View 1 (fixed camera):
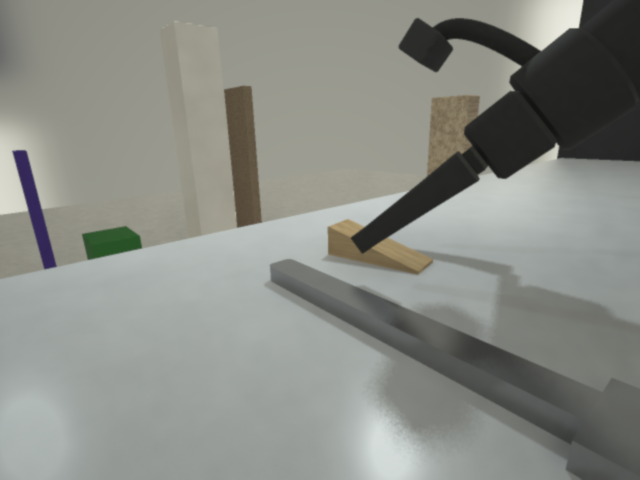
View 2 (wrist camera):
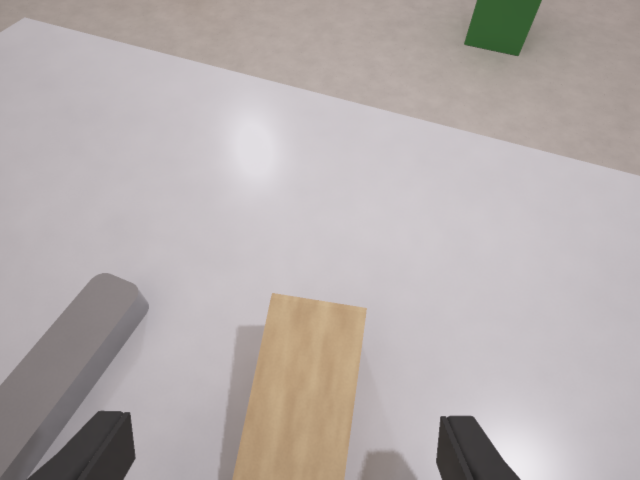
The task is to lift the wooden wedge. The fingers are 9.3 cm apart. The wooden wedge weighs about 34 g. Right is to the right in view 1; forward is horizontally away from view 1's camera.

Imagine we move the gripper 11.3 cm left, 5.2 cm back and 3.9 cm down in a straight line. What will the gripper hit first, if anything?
The wooden wedge
